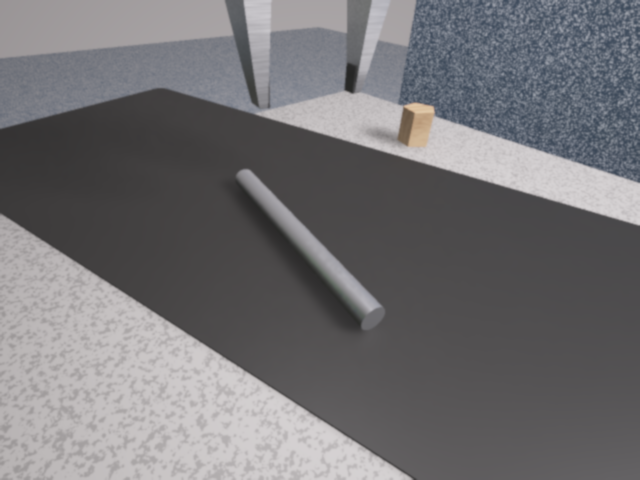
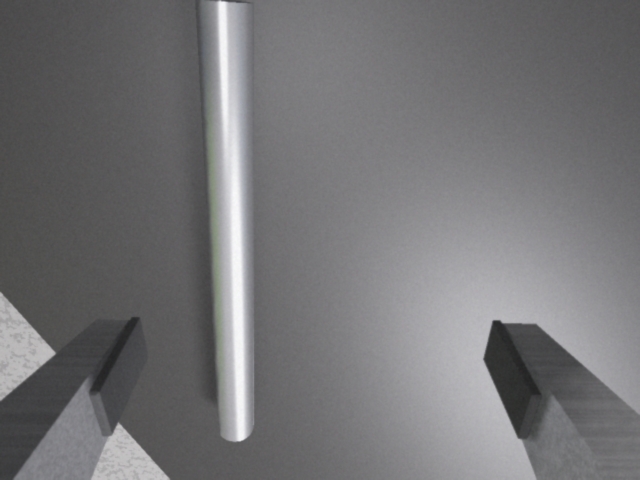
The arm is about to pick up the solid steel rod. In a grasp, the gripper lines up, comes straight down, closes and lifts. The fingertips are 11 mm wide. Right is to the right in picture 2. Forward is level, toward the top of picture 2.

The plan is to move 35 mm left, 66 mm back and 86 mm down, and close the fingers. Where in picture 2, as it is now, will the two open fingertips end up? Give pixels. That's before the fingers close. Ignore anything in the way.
(158, 321) and (318, 323)

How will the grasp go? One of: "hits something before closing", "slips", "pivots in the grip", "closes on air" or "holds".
holds

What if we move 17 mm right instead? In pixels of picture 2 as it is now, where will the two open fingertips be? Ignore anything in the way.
(230, 336) and (571, 339)

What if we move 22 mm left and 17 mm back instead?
(60, 396) and (375, 399)

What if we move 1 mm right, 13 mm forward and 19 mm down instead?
(164, 236) and (473, 239)
